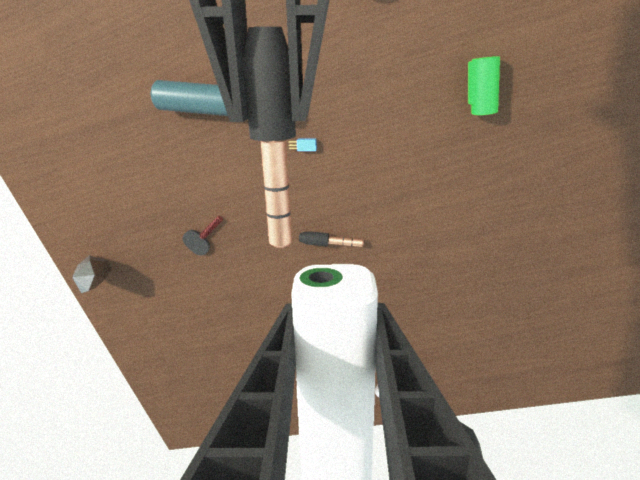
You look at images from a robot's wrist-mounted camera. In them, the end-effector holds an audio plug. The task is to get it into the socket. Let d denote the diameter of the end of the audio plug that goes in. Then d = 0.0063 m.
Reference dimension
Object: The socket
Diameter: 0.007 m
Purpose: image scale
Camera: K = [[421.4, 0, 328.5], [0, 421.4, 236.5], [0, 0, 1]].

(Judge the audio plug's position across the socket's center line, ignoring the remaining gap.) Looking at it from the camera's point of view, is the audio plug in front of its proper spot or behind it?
behind
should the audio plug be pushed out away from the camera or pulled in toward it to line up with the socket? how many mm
pulled in toward the camera, 4 mm
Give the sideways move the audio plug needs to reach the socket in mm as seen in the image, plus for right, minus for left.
+11 mm
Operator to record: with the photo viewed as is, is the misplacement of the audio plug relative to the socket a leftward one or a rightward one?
Leftward
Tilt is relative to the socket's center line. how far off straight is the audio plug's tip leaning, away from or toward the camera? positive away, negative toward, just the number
+3°
